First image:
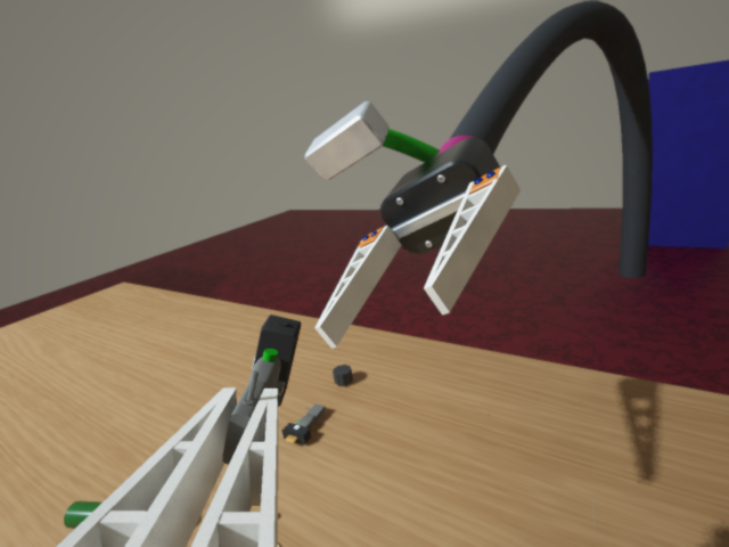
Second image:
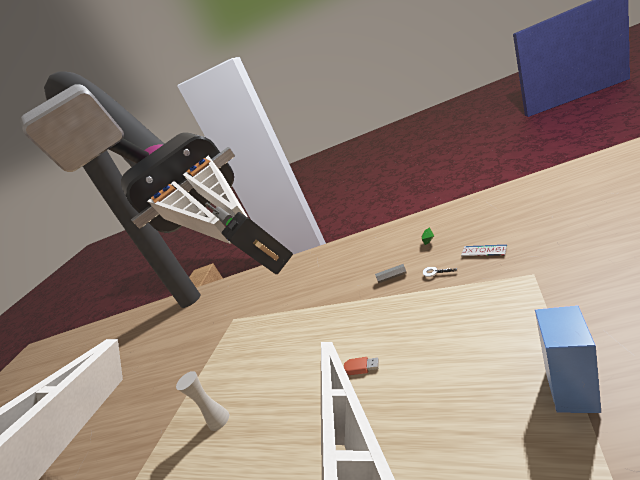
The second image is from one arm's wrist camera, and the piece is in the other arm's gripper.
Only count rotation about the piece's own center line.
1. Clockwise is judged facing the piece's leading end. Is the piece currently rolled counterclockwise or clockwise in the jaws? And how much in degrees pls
13.1° counterclockwise
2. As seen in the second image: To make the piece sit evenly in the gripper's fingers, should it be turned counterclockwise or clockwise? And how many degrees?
13.1° clockwise
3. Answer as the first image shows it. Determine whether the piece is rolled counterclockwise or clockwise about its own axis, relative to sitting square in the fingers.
Clockwise
